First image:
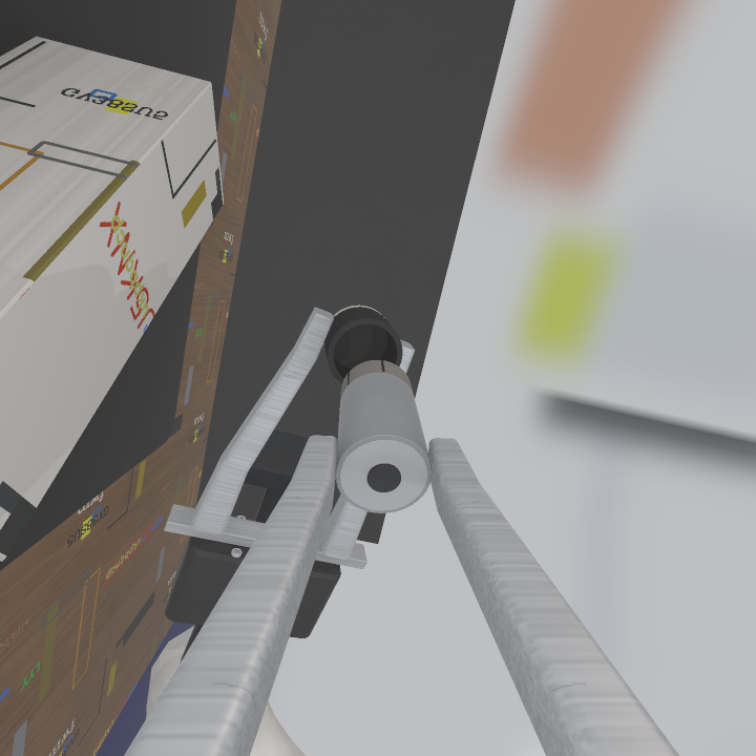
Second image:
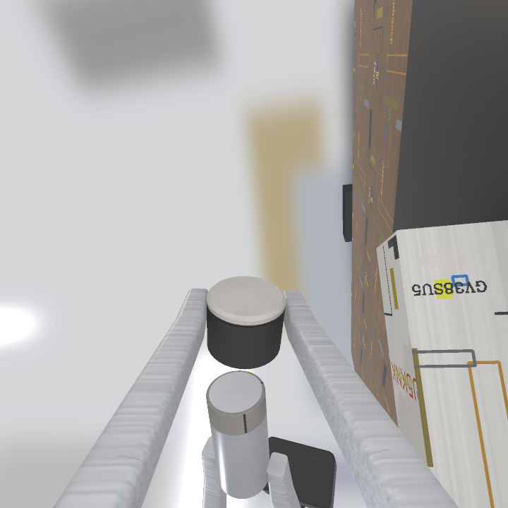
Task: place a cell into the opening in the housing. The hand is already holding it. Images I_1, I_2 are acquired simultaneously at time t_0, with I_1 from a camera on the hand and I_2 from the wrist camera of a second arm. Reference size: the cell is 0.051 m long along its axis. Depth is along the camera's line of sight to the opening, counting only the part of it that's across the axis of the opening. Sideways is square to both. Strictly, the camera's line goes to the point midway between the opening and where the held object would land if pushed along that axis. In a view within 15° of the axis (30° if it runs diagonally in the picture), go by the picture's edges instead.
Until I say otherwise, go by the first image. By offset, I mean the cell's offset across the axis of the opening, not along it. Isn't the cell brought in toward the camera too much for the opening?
No
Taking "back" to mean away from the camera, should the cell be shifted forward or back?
forward
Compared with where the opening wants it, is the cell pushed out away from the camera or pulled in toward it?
Pushed out
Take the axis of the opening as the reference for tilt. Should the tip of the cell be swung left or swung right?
It should be swung left.
